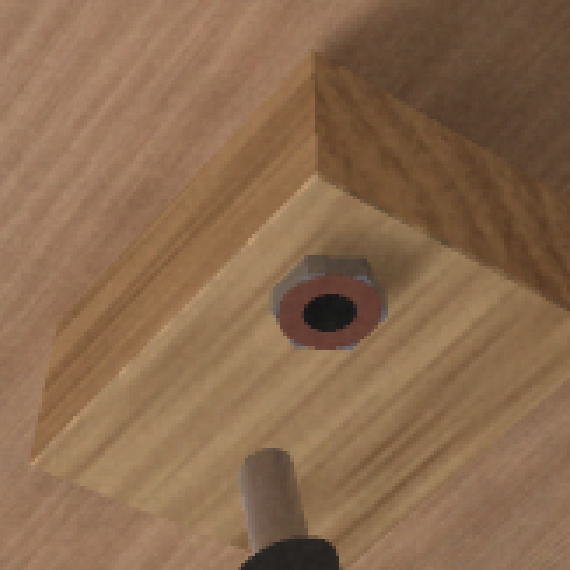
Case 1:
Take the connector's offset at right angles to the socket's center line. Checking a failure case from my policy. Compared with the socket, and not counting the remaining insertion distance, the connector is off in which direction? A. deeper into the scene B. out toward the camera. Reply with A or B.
A

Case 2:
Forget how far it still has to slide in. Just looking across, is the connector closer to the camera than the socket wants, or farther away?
farther away

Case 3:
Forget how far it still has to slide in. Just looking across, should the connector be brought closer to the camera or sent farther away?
closer

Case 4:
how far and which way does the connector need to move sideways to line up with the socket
7.0 mm right

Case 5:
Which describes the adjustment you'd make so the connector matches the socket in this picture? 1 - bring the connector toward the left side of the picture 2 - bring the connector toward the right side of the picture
2

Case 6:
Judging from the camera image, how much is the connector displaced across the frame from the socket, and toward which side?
7.0 mm toward the left

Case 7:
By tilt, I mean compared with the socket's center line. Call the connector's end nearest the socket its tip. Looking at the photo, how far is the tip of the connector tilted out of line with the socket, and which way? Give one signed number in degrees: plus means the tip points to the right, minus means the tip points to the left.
-11°
